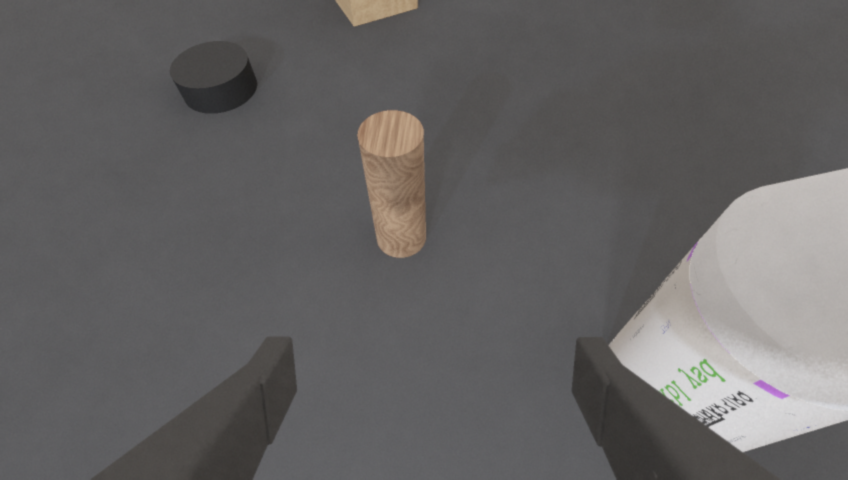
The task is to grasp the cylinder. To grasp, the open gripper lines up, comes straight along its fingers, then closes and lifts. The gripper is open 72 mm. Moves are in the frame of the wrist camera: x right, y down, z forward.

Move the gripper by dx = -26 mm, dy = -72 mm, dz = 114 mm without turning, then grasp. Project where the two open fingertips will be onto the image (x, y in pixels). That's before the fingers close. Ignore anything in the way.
[306, 162] and [449, 162]

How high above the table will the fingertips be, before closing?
52 mm

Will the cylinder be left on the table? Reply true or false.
false

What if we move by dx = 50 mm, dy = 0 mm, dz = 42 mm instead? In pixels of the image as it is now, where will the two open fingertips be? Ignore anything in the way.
[470, 332] and [677, 332]

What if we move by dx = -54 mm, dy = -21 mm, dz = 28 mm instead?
[151, 275] and [374, 275]

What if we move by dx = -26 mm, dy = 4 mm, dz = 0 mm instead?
[194, 379] and [470, 380]

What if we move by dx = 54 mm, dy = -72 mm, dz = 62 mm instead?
[475, 140] and [659, 139]

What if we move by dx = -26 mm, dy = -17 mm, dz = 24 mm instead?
[232, 289] and [463, 288]

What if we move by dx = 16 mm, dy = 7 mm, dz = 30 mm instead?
[370, 360] and [592, 360]

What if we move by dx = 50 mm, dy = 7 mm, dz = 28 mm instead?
[475, 363] and [702, 363]
